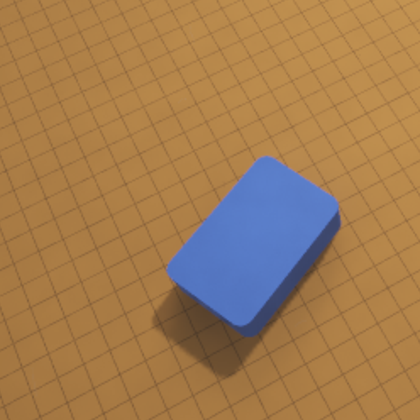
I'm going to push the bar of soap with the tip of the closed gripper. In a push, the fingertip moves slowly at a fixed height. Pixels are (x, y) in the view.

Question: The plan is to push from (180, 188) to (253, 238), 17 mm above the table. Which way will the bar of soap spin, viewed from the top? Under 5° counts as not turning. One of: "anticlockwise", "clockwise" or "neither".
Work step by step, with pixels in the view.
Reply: In the view, it goes mostly right.
The center of mass is at (258, 244).
The push's line passes through the center of mass.
Pushing right, through the center of mass, slides it with almost no turn.
Answer: neither
